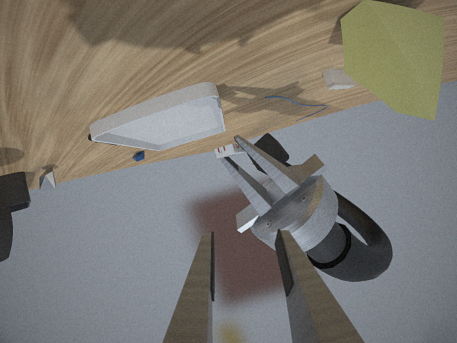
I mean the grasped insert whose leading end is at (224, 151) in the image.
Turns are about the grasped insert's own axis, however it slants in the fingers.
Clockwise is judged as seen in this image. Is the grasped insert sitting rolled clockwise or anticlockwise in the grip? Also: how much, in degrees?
clockwise, 24°
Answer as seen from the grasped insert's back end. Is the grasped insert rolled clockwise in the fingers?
no
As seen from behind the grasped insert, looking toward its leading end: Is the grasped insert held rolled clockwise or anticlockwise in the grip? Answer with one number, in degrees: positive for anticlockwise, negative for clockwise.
24
